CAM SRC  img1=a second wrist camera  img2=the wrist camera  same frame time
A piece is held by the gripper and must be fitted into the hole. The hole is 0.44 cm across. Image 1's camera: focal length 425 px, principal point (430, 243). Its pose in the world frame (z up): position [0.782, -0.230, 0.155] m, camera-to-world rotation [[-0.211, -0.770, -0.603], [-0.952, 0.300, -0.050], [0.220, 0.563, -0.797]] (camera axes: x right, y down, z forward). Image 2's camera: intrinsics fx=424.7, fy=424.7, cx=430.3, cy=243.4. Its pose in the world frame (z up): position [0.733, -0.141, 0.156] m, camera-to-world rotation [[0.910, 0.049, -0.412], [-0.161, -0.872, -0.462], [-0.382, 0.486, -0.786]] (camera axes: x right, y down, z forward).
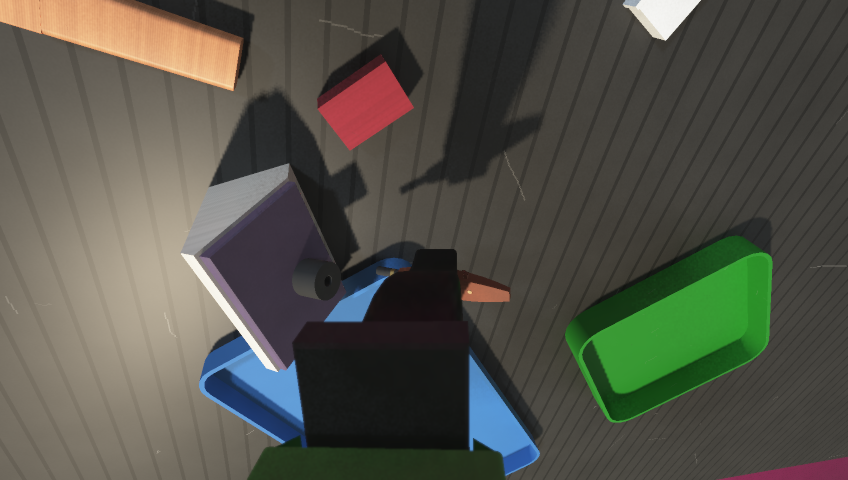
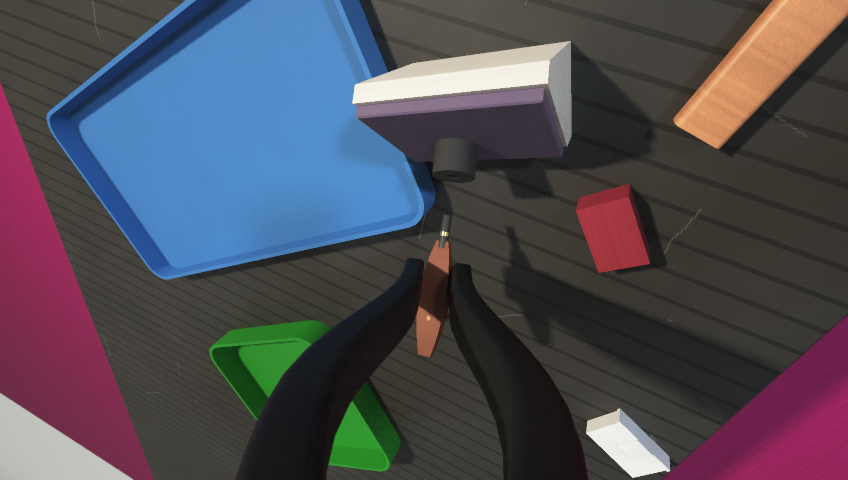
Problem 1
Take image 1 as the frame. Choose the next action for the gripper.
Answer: Tilt the piece's back end 5.5° to the near side, pivoting on its leading end. Move the piece 8.2 mm toward the bottom of the picture and 17.9 mm to the near side. Then slide it straight in.
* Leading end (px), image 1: (377, 270)
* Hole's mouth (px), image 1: (328, 281)
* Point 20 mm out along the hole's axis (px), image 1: (368, 288)
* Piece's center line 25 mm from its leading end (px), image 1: (430, 279)
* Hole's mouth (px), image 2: (453, 176)
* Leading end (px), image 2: (447, 215)
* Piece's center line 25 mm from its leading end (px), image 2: (438, 274)
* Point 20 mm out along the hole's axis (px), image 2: (448, 229)
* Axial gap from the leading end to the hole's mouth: 11.1 mm
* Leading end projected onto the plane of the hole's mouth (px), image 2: (450, 189)
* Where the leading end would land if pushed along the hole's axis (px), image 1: (357, 266)

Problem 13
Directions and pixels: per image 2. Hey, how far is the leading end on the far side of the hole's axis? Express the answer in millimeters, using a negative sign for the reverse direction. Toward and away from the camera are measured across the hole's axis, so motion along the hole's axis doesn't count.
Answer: 19.7

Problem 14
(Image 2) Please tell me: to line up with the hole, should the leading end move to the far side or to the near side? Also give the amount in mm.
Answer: Near side, 19.7 mm

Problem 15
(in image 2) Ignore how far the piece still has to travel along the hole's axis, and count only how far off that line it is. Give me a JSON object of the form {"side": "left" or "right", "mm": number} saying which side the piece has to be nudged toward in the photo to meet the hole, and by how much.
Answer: {"side": "right", "mm": 0.6}

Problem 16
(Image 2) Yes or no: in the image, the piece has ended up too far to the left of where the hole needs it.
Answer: Yes
